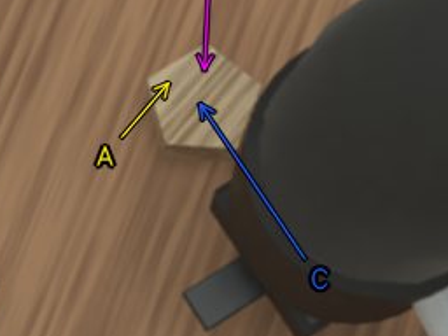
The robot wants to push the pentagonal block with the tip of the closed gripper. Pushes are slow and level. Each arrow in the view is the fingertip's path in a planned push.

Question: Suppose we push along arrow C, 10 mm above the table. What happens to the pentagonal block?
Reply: It slides along with almost no turn.
